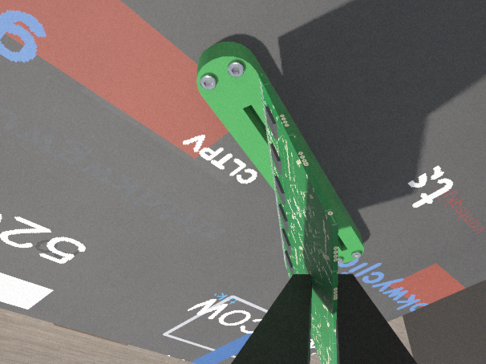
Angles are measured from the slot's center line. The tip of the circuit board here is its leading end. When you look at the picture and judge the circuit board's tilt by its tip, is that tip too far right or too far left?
The tip is too far left.
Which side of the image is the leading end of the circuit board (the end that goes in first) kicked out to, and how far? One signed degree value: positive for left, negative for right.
12°
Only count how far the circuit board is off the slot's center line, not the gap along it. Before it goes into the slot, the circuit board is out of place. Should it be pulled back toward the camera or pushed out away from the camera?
Pushed out
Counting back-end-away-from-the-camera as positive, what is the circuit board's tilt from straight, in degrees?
-3 degrees
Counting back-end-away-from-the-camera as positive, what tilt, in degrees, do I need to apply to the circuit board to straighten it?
3 degrees
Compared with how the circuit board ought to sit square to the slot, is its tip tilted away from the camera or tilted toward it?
Away from the camera
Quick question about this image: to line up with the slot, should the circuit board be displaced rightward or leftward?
It should be displaced rightward.
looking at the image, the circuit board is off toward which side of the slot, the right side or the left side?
the left side
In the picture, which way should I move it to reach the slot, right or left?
right
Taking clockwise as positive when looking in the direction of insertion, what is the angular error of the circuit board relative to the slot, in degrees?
22°
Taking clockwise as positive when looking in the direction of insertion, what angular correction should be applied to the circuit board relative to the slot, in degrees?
-22°
